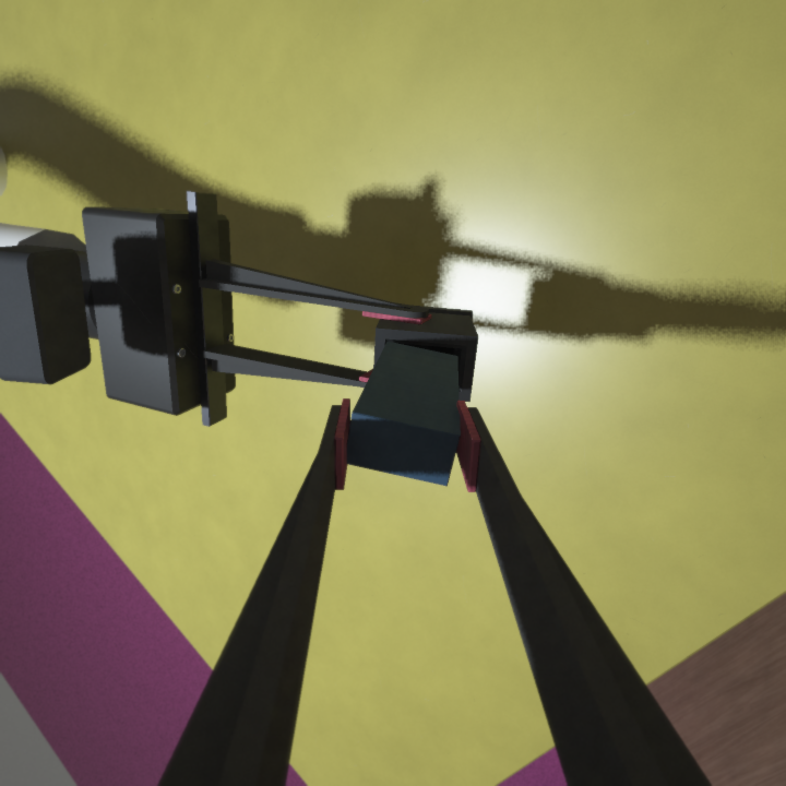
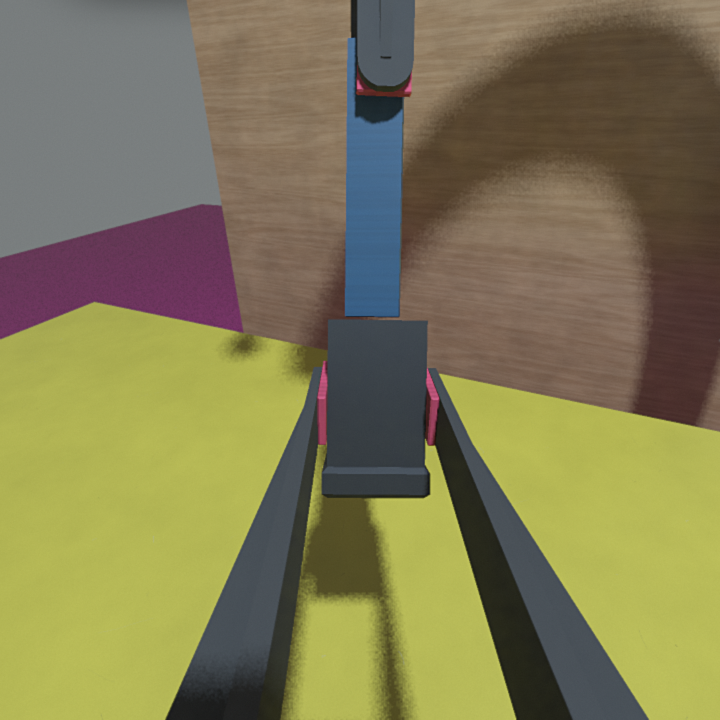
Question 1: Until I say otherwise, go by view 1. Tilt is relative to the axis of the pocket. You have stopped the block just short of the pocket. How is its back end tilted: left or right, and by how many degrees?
Left, 2.8°
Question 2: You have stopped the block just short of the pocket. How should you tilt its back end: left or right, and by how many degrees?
Right, 2.8°
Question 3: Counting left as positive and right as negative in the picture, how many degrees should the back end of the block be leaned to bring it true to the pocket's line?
-2.8°
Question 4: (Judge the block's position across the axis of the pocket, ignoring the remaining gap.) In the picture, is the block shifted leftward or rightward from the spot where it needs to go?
It's shifted leftward.
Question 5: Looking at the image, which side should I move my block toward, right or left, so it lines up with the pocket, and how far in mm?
Right, 2.3 mm
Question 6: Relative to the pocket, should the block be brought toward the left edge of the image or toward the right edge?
It should be brought toward the right edge.
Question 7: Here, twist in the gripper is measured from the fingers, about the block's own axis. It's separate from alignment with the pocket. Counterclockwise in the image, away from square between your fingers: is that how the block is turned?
No
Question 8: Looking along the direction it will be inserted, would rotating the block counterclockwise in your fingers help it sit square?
Yes
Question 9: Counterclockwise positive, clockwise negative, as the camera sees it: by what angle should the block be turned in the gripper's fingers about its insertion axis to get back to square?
9.1°
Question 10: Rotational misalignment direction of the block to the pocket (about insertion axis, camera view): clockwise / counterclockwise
clockwise
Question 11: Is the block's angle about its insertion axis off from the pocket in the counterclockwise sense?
No.
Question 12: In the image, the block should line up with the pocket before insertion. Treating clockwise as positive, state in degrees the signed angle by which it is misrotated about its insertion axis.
+6.6°
